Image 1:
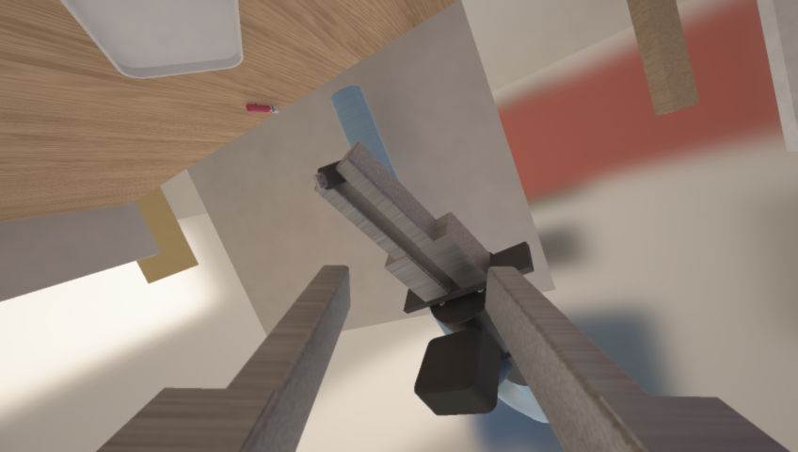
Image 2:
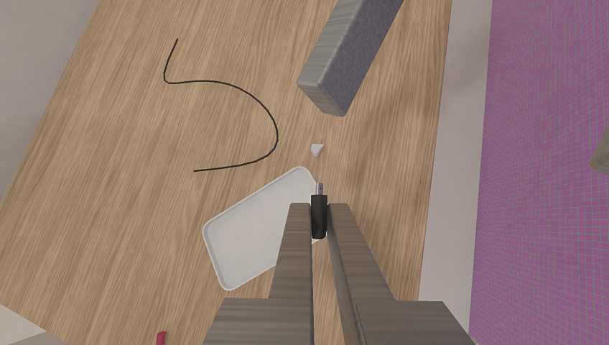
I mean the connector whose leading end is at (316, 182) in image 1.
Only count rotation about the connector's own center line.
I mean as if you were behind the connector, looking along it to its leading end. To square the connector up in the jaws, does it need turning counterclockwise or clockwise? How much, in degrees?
clockwise, 21 deg
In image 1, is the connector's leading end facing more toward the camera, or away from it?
toward
